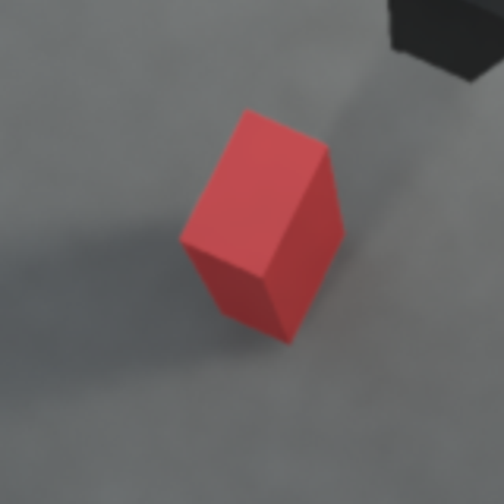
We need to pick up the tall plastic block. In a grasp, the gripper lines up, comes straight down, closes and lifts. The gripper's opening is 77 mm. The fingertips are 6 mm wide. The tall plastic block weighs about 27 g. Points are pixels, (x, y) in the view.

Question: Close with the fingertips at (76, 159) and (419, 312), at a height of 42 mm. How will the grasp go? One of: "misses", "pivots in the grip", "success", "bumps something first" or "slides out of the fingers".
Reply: success
